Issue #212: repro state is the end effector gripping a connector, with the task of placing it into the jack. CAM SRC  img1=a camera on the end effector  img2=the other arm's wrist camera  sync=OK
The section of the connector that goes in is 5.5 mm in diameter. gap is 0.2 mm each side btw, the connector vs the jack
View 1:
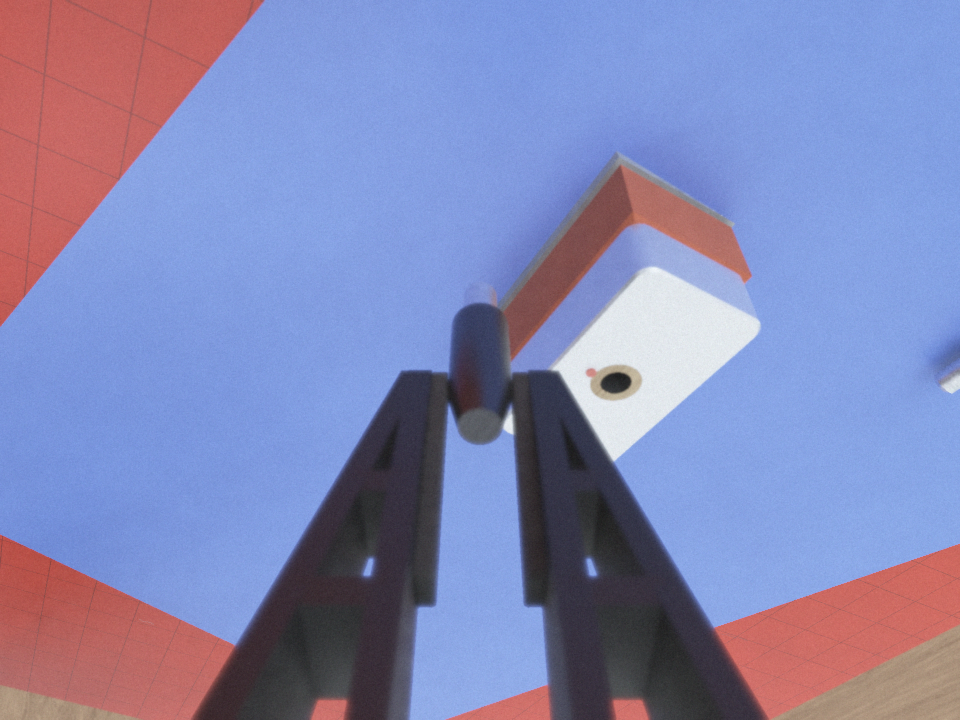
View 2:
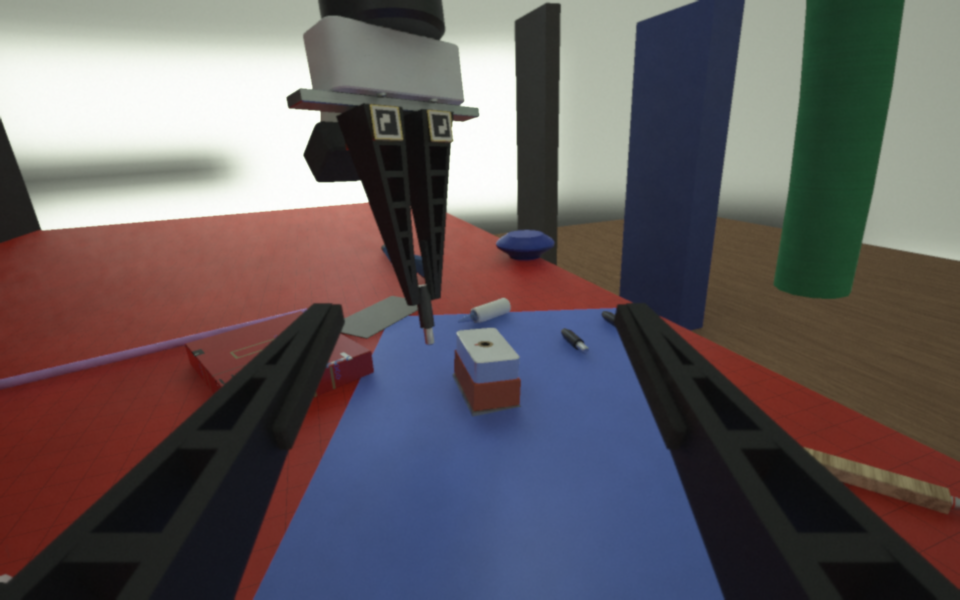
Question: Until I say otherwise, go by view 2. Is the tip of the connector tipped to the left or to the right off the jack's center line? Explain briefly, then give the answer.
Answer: Tip at [430, 344]
30 mm back along its center line: [423, 295]
If it were straight, that would be at [429, 296]
The difference has a component of 7.2 px to the left
At about 1.73 px/mm, that's 7.2 / 1.73 = 4.2 mm
Its tail end leans asin(4.2 / 30) = 8° that way, so its tip points to the right
Answer: Right
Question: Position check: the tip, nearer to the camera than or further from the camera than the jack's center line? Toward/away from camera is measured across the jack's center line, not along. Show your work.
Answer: View 2: tip at [430, 344], jack at [485, 344]
View 1: tip at [480, 294], jack at [615, 382]
Let g be the gap along the axis, d the offset away from view 2's camera, and s the offset to the right in view 2
s ≈ -33.2 mm
In view 2 it looks -1.3 mm out along the axis: 0.91 g + 0.41 d + 0.03 s = -1.3
In view 1 it looks -19.3 mm across the axis (right is positive): 0.85 d + 0.52 s = -19.3
Solving: g = 0.7 mm, d = -2.4 mm
Answer: Nearer
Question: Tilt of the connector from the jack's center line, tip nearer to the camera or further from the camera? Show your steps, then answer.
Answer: If it were straight, the connector would be seen about 66° from end-on
It's seen about 75° from end-on
Its tail end leans 75 - 66 = 9° further from the camera, so its tip points nearer to the camera
Answer: Nearer
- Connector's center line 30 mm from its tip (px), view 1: [480, 400]
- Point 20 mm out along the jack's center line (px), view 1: [631, 468]
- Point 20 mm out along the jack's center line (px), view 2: [486, 313]
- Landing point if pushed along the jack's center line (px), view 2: [430, 345]
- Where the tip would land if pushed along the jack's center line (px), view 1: [480, 292]
